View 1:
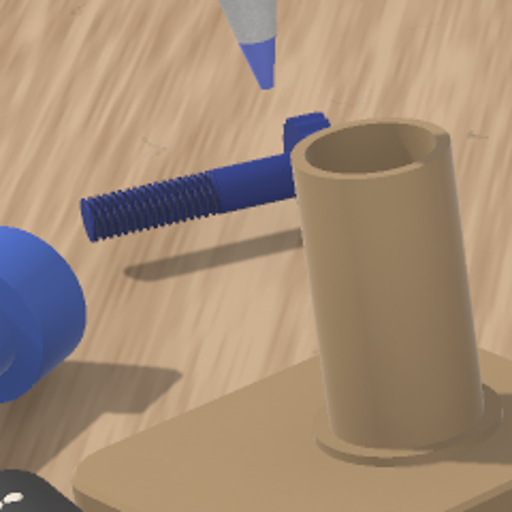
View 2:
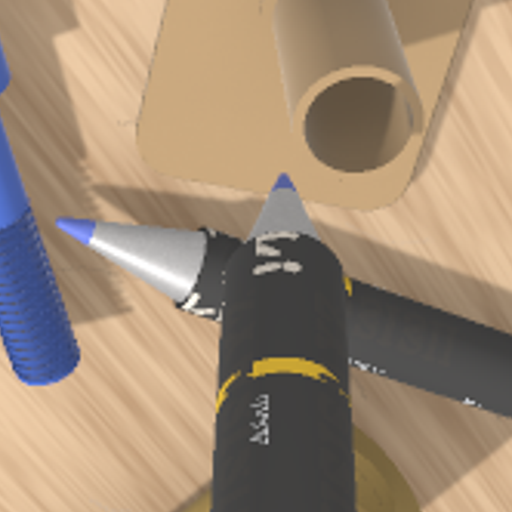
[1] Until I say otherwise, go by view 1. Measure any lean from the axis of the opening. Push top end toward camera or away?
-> toward
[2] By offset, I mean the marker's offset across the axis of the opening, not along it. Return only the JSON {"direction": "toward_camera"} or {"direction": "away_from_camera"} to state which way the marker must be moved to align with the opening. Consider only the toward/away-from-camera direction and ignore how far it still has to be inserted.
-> {"direction": "toward_camera"}
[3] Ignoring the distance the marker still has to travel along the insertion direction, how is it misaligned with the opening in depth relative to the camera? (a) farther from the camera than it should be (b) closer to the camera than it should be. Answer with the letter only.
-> a
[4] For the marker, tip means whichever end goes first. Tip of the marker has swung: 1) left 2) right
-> 2
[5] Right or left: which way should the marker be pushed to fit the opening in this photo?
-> It should be pushed to the right.
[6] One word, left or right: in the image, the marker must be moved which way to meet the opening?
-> right
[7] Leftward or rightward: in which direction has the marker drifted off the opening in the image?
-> Leftward
